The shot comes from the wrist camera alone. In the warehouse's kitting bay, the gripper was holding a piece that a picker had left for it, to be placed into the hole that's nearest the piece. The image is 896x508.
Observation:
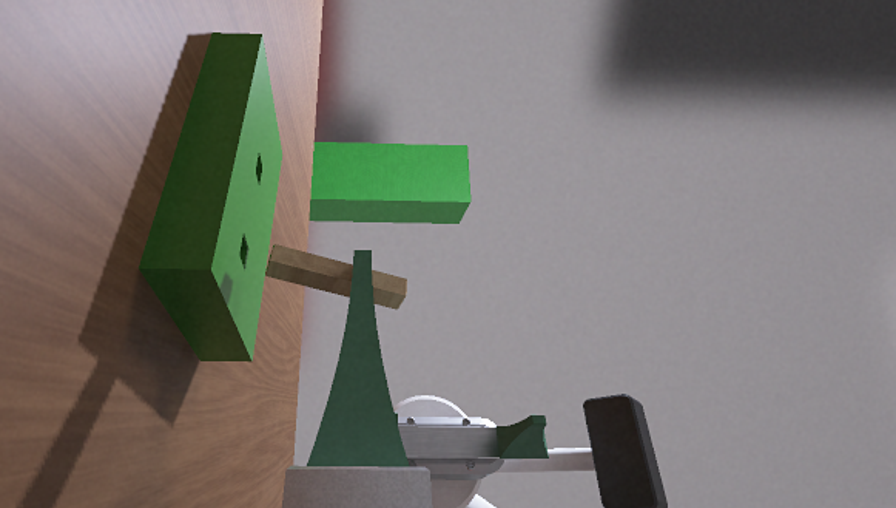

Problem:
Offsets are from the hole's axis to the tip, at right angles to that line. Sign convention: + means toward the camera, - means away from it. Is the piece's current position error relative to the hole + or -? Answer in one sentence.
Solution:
The error is +.

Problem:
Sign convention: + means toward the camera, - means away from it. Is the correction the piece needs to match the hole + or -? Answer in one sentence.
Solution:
The correction is -.

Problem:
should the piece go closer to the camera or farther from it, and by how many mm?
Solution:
farther from the camera, 4.9 mm

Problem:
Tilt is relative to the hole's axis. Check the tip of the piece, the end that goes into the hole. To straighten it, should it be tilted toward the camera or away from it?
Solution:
Away from it

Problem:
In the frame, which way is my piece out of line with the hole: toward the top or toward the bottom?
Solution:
bottom

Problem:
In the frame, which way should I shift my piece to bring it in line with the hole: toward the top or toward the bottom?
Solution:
top

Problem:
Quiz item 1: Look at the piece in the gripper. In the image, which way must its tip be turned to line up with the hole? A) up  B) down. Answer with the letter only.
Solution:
B
